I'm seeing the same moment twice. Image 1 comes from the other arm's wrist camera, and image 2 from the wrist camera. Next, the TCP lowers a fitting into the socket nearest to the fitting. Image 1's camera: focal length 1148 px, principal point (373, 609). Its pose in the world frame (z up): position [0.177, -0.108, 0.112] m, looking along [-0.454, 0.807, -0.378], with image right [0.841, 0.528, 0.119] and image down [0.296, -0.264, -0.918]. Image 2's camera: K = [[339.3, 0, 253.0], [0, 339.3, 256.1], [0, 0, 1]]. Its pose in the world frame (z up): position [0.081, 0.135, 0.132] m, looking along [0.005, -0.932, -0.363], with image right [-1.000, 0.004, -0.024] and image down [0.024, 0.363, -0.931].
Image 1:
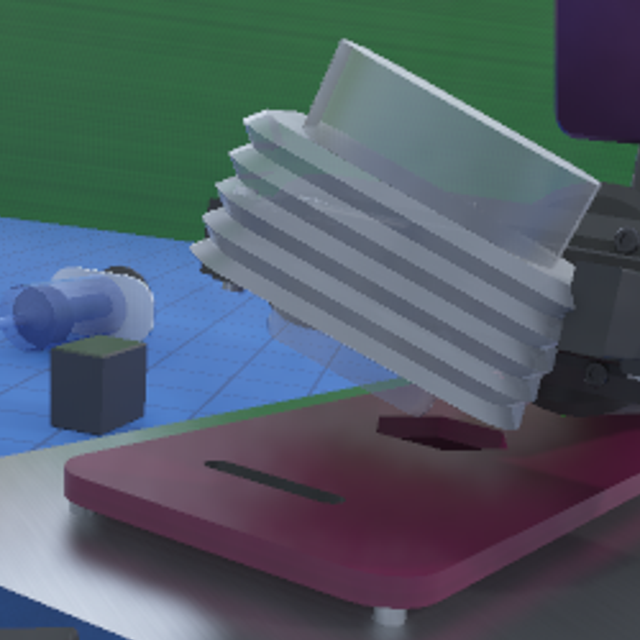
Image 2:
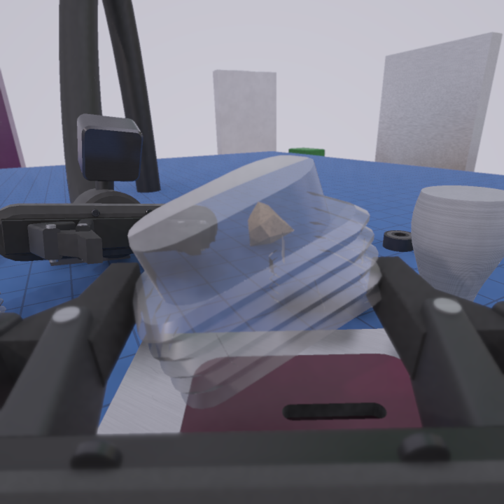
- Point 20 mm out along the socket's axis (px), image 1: (282, 372)
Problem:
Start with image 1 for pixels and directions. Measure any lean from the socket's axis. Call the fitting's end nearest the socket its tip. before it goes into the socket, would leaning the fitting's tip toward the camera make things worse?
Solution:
no
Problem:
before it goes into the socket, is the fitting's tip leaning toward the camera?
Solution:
no
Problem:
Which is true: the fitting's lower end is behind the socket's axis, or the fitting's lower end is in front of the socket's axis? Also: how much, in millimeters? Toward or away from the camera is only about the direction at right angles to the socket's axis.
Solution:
12.5 mm in front
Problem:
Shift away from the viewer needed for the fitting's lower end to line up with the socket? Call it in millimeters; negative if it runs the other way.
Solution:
+12.5
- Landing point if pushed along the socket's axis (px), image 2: (280, 401)
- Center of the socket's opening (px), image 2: (334, 411)
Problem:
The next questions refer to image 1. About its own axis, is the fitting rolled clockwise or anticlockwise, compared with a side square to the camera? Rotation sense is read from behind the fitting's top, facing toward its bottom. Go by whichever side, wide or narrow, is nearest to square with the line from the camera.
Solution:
Clockwise
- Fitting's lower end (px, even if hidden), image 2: (280, 336)
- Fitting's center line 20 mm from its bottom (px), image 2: (255, 281)
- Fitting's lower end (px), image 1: (344, 373)
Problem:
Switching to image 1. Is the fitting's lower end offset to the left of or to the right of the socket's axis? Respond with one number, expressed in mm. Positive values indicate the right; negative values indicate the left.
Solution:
+10.6
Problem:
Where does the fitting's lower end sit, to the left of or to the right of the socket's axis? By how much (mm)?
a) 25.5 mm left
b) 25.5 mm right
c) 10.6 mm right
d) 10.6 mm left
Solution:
c
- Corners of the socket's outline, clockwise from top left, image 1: (197, 464), (218, 458), (350, 498), (331, 505)
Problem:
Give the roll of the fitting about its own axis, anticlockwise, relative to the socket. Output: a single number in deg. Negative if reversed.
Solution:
+22
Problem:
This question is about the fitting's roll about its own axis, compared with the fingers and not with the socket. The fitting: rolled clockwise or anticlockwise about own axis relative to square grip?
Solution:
Anticlockwise
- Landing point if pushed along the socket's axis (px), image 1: (329, 507)
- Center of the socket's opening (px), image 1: (272, 481)
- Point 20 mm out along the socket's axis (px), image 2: (338, 355)
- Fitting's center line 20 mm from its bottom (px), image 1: (400, 262)
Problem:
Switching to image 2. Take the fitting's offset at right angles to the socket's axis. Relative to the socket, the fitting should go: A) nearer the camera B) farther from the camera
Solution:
A
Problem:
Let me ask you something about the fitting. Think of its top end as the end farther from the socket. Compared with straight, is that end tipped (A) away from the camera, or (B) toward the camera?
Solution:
B
